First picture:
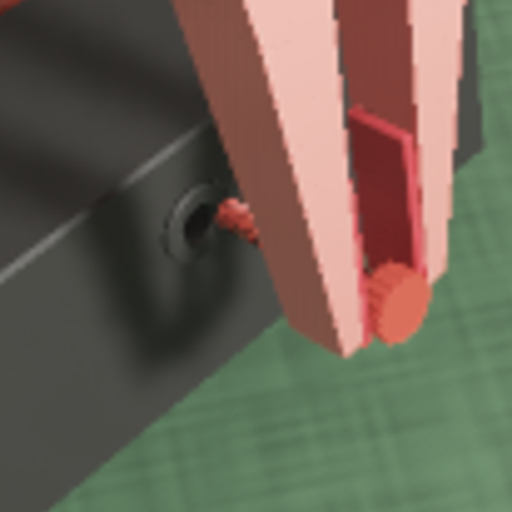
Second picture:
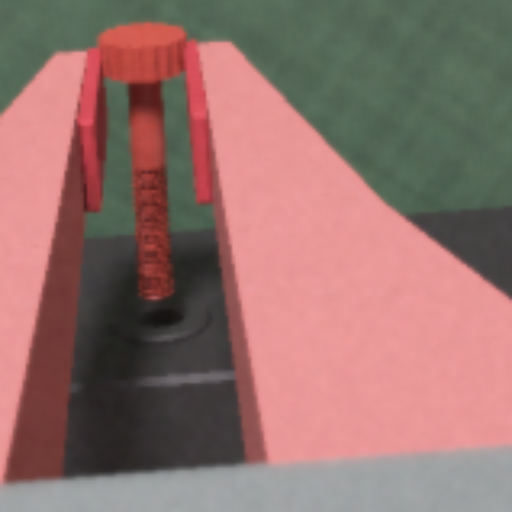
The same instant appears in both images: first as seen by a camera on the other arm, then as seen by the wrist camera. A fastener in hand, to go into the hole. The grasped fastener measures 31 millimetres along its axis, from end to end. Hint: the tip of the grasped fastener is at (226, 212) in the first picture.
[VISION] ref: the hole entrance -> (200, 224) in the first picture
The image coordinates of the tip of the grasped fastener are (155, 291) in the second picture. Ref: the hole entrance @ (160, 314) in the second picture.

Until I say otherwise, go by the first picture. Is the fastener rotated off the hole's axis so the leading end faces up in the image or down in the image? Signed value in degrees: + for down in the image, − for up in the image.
+0.1
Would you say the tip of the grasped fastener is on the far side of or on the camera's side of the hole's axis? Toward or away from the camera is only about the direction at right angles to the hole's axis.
camera's side
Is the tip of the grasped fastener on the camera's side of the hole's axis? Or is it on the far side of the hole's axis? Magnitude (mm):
camera's side, 4 mm
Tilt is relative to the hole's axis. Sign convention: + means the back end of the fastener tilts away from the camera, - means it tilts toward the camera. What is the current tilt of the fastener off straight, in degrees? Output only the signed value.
-2.3
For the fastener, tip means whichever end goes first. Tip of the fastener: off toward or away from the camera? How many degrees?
Away, 2.3°
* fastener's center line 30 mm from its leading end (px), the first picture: (400, 307)
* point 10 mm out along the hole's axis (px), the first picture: (257, 256)
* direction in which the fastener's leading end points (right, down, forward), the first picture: [-0.80, -0.42, 0.42]
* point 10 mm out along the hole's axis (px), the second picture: (154, 235)
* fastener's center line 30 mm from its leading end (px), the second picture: (142, 41)
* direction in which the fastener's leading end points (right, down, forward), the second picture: [0.04, 0.97, 0.25]
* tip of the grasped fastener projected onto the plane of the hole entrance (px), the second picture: (158, 333)
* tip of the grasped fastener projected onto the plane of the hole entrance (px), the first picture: (197, 196)
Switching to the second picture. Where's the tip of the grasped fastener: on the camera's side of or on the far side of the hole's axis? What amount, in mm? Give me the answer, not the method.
camera's side, 5 mm
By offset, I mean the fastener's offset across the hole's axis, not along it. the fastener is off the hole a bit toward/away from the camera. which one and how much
toward, 5 mm
